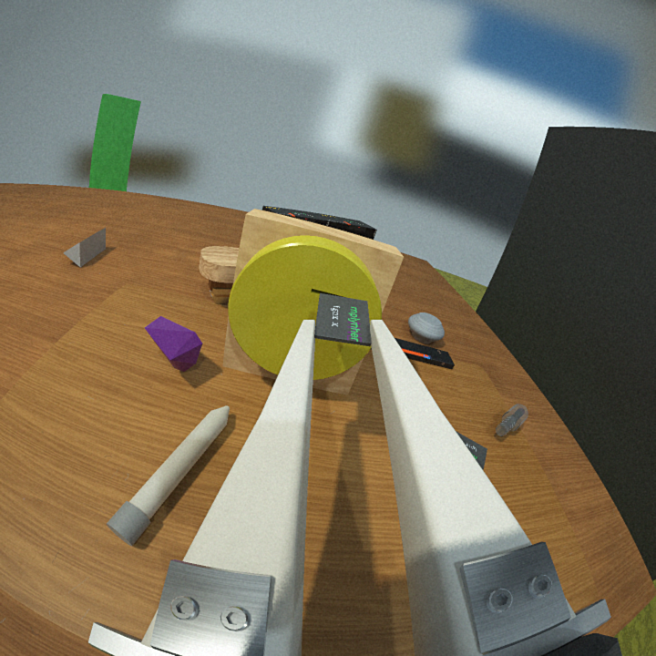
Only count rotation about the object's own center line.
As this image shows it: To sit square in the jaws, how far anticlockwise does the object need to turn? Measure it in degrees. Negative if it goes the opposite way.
+9
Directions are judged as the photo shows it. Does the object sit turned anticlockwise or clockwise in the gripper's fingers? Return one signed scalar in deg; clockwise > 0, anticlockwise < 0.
+9
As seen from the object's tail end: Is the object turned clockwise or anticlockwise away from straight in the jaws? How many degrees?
9 deg clockwise
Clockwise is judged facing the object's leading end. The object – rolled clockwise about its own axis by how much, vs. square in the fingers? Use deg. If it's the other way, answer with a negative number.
-9
